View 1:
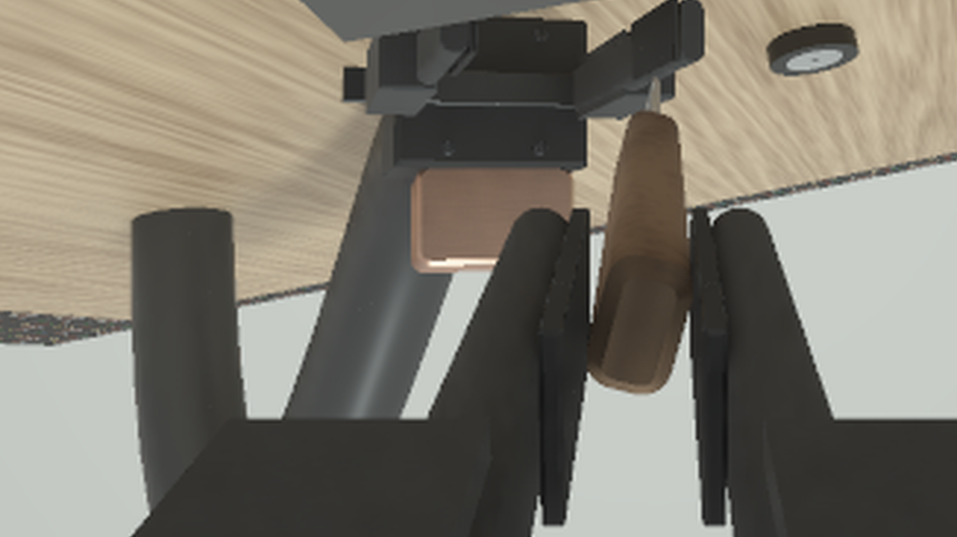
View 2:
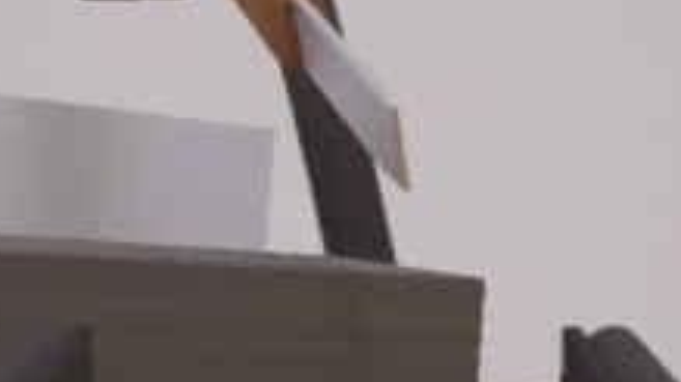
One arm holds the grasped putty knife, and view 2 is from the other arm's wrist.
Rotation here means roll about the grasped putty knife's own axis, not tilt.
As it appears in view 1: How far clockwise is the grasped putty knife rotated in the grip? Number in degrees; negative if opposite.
+15
